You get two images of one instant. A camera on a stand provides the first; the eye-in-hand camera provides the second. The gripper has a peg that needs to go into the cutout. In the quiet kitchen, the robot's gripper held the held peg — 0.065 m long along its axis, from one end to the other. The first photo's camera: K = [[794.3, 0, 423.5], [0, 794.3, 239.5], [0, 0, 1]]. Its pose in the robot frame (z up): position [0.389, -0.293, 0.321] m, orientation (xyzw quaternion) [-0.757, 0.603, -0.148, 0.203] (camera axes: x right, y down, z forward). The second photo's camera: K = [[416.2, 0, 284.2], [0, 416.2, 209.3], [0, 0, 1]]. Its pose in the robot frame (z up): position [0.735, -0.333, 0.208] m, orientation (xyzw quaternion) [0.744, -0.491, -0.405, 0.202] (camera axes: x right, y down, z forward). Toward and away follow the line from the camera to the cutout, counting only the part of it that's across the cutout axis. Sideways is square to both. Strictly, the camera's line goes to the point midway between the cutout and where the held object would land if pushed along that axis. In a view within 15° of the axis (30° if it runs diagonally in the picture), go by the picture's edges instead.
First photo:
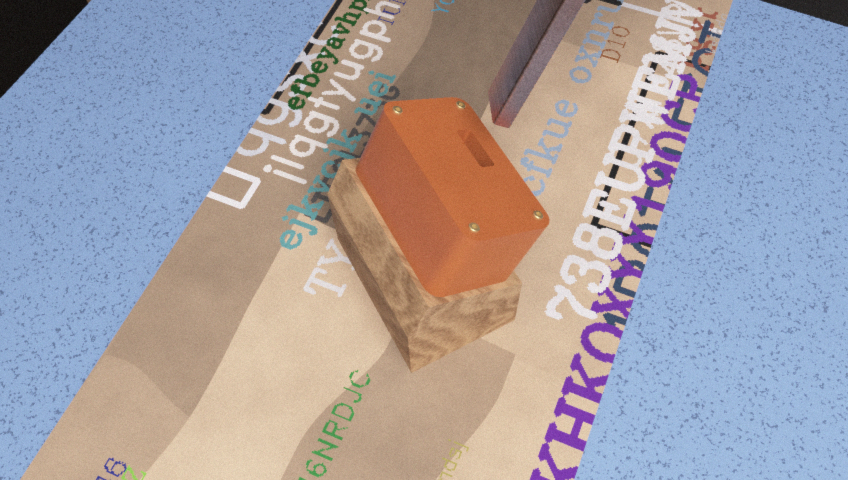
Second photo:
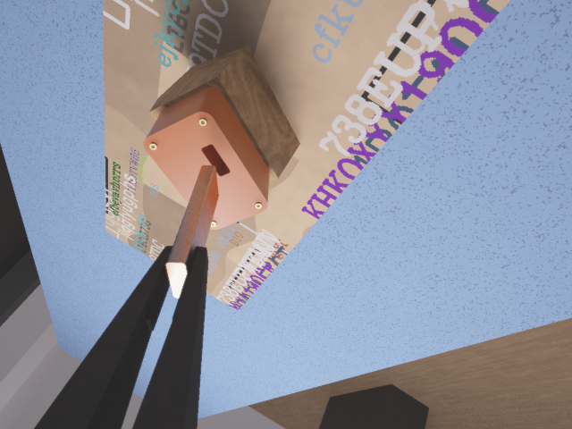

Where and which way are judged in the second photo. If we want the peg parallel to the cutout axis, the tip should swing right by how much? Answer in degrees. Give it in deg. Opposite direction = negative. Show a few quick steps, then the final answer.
Tip at (210, 181)
50 mm back along its center line: (188, 252)
If it were straight, that would be at (191, 250)
The difference has a component of 3.1 px left
At about 2.55 px/mm, that's 3.1 / 2.55 = 1.2 mm
Its rear end leans asin(1.2 / 50) = 1° that way, so its tip points right
So: -1
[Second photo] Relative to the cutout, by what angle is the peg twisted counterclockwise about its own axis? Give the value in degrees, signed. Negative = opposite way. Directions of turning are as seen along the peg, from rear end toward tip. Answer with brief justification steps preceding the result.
Across its tip, its midline runs from (203, 181) to (217, 182)
Matched to the cutout, that would run from (204, 184) to (216, 179)
So it's rolled about 27° clockwise
So: -27
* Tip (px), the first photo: (498, 108)
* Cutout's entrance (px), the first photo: (475, 147)
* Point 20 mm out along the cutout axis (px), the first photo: (498, 109)
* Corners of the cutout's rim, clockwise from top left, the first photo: (455, 130), (469, 129), (495, 165), (481, 167)
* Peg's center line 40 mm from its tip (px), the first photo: (549, 19)
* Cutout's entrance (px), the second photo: (216, 160)
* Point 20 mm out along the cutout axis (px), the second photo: (210, 181)
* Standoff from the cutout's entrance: 20.3 mm
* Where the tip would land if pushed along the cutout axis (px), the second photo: (216, 160)
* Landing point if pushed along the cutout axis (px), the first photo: (475, 147)
